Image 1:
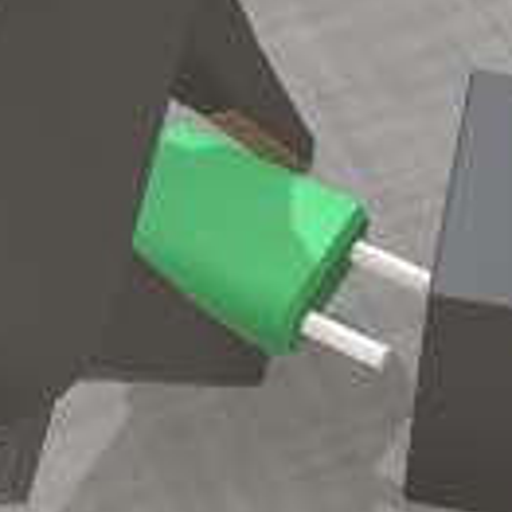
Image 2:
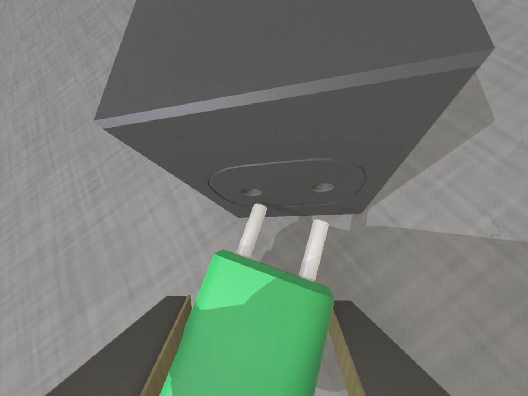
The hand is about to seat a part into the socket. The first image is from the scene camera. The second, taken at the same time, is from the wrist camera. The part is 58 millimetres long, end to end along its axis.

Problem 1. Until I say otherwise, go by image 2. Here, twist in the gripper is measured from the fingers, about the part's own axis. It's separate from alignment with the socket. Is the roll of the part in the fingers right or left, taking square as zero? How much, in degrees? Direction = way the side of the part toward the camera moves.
left, 14.1 degrees
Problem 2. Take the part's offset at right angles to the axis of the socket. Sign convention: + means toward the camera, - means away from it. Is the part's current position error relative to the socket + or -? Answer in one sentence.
The error is -.
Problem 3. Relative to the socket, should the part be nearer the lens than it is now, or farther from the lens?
Nearer
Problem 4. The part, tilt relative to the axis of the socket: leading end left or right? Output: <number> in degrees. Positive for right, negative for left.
+17.4
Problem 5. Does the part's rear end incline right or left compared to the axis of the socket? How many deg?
left, 17.4 degrees
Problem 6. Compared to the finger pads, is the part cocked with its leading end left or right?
right
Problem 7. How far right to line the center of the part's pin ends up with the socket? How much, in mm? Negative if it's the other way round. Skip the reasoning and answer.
-1
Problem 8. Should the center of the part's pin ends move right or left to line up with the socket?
left
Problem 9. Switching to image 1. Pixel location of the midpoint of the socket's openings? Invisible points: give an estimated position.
(434, 293)
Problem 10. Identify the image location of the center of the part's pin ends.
(410, 322)
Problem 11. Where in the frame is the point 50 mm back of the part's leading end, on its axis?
(171, 210)
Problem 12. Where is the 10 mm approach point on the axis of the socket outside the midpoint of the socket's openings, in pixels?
(379, 284)
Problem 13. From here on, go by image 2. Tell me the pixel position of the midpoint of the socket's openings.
(284, 190)
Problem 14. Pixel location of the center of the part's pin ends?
(289, 212)
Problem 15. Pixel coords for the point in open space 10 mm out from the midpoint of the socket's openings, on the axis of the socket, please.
(285, 227)
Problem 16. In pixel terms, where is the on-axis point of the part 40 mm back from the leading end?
(243, 361)
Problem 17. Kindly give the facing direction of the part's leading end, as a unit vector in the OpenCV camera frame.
[0.32, -0.90, 0.28]
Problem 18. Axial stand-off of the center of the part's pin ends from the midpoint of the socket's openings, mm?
4 mm
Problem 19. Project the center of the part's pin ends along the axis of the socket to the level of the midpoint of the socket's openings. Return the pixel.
(289, 201)
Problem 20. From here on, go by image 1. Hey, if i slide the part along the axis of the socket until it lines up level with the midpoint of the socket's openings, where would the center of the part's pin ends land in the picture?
(430, 325)
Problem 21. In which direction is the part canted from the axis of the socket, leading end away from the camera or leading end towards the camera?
towards
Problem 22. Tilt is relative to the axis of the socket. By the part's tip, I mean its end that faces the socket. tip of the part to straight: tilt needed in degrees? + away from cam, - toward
+8.6°
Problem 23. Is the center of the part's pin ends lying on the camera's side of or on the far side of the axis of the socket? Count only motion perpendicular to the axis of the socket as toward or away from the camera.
far side
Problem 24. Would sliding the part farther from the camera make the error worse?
Yes
